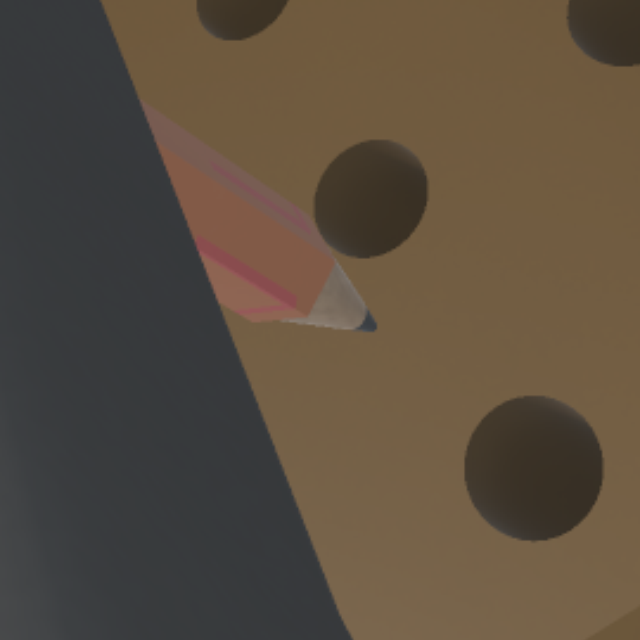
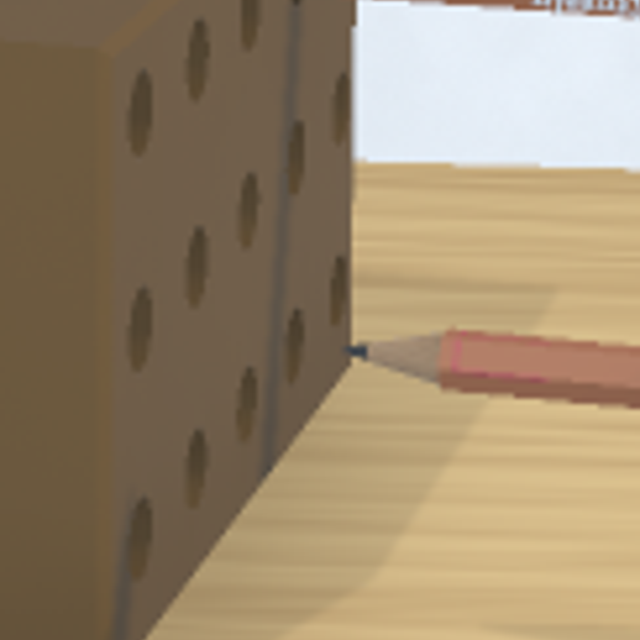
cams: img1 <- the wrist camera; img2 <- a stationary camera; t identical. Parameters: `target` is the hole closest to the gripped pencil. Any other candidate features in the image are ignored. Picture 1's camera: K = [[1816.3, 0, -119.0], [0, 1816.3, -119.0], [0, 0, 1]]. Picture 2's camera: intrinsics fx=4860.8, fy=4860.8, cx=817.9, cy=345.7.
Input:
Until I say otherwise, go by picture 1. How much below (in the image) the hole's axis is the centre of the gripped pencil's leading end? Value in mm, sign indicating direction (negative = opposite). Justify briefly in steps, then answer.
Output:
Leading end at (372, 326), hole at (532, 466)
Gap along the axis ≈ 28.6 mm
Pushed straight in, it lands at (528, 428)
Its miss has a component of 38.4 px toward the top of the picture
Scale that way ≈ 11.47 px/mm
Offset = 38.4 / 11.47 = 3.3 mm
So: -3.3
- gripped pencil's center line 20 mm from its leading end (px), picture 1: (241, 243)
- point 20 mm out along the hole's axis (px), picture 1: (425, 400)
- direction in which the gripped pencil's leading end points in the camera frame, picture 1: [0.64, 0.45, 0.62]
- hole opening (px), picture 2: (140, 329)
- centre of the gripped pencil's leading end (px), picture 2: (344, 350)
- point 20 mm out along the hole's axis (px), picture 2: (279, 341)
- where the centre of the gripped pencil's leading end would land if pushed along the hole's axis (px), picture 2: (146, 333)
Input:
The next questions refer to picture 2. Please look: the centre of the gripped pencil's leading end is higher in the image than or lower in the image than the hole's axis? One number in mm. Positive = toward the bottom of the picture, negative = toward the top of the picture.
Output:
+0.5
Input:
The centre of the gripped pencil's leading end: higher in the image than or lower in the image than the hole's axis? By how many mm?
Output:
lower, 0.5 mm
